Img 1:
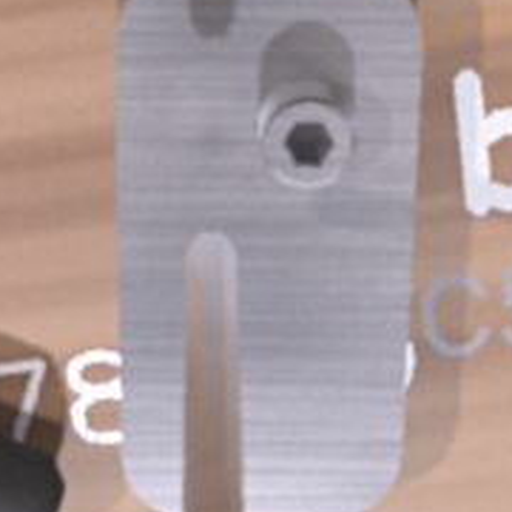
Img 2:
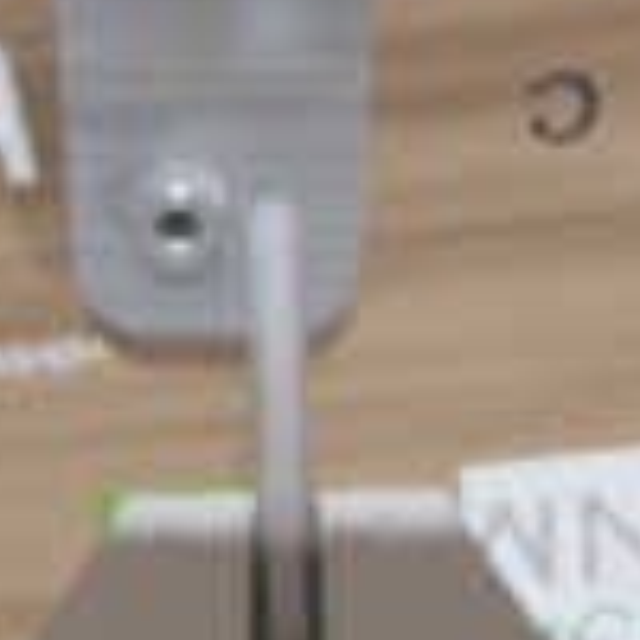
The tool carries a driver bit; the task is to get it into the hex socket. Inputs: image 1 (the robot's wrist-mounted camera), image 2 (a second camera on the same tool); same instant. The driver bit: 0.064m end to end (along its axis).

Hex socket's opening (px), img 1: (308, 143)
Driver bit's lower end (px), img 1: (211, 250)
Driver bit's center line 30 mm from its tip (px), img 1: (213, 484)
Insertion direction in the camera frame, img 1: [-0.02, -0.38, 0.92]
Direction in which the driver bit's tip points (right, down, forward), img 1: [-0.01, -0.47, 0.88]
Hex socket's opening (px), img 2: (178, 230)
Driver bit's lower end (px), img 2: (274, 218)
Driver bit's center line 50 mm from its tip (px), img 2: (287, 627)
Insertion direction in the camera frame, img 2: [0.00, -0.65, 0.76]
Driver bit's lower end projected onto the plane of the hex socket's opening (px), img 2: (273, 167)
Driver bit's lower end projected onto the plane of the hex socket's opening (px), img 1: (210, 211)
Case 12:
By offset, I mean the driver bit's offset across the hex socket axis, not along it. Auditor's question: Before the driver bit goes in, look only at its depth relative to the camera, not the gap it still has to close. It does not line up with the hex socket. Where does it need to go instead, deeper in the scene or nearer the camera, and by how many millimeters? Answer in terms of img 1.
Nearer the camera, 5.0 mm
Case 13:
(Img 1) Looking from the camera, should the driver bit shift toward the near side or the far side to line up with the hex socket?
Near side
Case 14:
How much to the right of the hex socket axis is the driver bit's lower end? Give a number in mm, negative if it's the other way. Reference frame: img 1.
-8.2
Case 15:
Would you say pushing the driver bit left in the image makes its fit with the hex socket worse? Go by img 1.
Yes
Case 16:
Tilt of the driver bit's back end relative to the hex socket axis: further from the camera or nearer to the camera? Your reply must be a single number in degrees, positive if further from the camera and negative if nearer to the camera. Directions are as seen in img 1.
6
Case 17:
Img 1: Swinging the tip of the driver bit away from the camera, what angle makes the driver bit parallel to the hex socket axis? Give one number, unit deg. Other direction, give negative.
6
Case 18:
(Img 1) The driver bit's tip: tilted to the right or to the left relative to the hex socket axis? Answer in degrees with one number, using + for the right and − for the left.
1
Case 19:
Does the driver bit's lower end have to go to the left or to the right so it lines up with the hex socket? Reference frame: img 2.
Left
